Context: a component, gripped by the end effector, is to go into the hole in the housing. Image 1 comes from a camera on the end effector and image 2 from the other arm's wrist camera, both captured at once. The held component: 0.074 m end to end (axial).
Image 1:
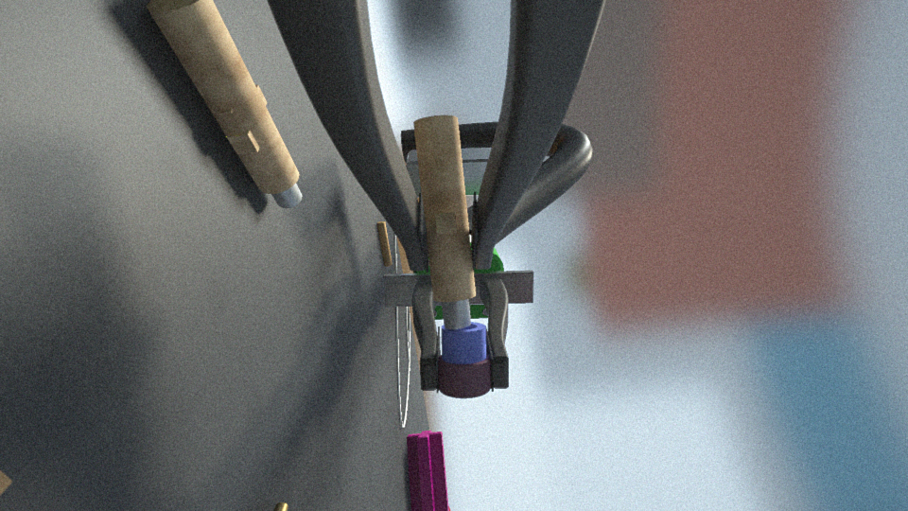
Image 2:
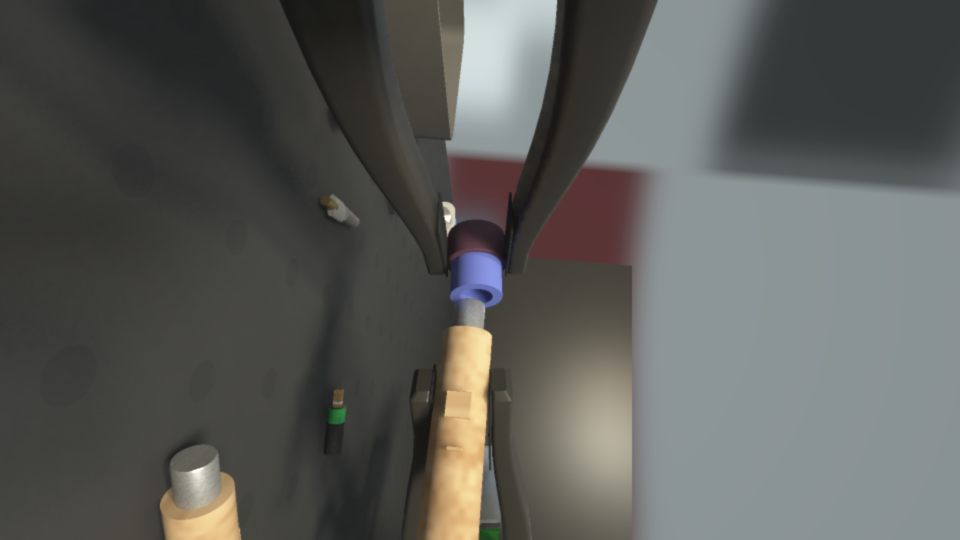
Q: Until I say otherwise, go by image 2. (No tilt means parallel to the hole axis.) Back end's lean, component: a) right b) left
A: b
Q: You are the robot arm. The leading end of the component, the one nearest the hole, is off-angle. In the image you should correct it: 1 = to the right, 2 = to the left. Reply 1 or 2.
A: 2
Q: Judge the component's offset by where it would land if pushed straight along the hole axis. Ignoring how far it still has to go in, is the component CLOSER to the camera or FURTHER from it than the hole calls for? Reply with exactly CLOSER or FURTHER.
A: FURTHER
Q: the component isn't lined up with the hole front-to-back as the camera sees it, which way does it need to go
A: forward, toward the camera
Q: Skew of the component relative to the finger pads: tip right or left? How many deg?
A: right, 5°
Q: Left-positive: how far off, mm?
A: 2.0 mm
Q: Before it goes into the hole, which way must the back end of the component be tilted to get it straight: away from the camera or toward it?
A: The back end must be tilted 2° toward the camera.
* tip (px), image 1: (457, 325)
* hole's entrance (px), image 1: (463, 326)
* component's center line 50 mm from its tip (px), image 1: (442, 189)
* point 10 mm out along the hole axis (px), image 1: (462, 300)
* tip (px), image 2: (469, 304)
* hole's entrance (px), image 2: (476, 296)
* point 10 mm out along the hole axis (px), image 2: (476, 325)
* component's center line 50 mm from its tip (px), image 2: (454, 471)
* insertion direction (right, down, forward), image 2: [-0.01, -0.85, 0.52]
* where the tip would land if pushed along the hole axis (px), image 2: (469, 301)
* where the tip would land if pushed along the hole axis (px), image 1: (457, 328)
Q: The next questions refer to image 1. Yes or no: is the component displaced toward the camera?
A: Yes
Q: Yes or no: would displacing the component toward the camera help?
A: No
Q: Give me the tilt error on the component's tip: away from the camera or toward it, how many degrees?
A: Away from the camera, 2°
